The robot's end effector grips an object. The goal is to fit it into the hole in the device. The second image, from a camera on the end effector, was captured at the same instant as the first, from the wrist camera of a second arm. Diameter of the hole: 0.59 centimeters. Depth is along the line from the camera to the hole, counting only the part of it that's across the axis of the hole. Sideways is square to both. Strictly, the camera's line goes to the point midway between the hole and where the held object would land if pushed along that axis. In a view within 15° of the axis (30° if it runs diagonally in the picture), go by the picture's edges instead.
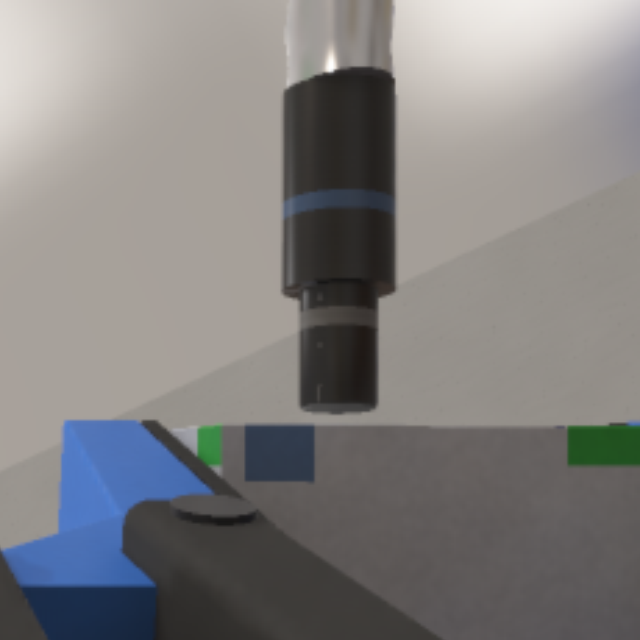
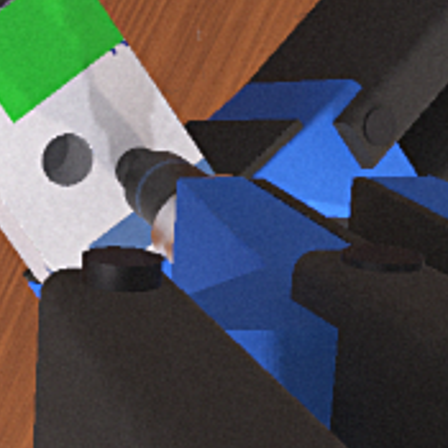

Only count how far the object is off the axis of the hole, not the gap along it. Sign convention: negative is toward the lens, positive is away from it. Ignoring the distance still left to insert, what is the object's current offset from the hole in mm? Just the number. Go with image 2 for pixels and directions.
7.4
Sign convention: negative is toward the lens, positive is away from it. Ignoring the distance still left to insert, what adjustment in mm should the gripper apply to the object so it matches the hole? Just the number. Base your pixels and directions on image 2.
-7.4
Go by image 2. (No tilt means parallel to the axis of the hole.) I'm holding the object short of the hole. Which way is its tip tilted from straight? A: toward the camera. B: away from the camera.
B
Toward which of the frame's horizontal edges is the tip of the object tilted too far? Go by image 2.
Toward the top edge
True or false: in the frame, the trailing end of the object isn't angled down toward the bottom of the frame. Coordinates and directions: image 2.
False
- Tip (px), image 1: (338, 408)
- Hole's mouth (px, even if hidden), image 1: (385, 429)
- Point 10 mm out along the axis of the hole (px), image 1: (385, 291)
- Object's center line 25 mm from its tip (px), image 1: (338, 57)
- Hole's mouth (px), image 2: (67, 159)
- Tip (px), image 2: (138, 169)
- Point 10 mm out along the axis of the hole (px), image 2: (100, 175)
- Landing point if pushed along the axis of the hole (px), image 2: (133, 167)
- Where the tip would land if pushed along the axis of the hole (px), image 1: (338, 427)
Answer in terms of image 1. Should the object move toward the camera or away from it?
away
